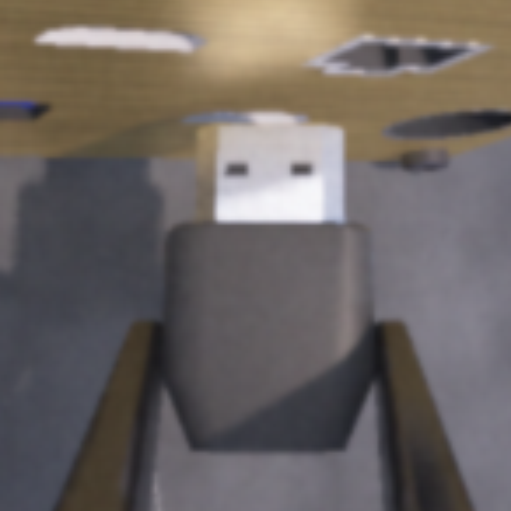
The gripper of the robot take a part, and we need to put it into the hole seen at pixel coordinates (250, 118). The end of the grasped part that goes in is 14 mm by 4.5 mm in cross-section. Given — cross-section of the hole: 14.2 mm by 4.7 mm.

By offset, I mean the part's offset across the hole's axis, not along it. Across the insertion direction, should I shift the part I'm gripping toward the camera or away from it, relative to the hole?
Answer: I should shift it away from the camera.
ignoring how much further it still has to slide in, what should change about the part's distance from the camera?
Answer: make it farther
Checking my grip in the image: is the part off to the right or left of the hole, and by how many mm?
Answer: Right, 1.9 mm
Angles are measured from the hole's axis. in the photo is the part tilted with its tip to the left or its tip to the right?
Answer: right
